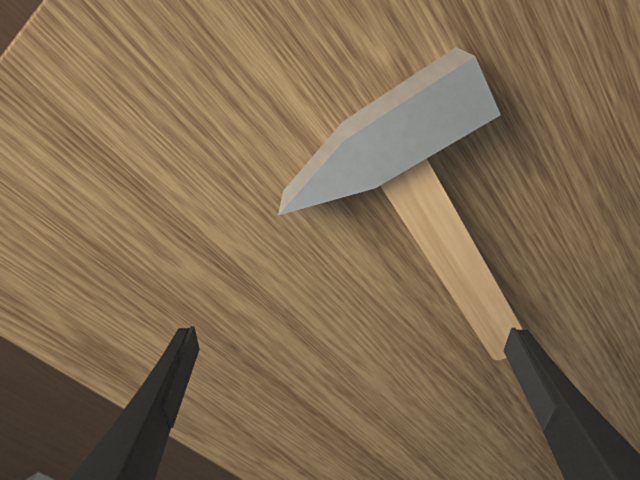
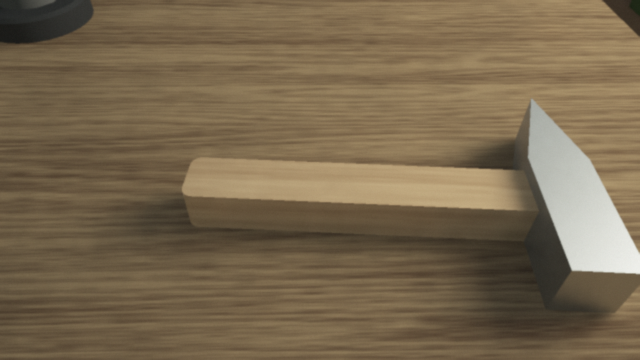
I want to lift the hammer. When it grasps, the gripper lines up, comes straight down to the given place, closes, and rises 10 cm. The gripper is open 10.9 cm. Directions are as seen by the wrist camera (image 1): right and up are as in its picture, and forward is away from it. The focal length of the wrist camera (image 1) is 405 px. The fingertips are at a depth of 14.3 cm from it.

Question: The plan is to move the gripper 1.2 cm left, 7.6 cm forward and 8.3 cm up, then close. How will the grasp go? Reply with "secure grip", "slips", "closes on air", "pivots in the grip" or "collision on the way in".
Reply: collision on the way in

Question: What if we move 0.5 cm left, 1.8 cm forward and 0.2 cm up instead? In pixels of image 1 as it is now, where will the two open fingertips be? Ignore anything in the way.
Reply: (198, 321) and (473, 322)

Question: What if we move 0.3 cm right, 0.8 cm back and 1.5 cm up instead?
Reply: (200, 299) and (527, 300)
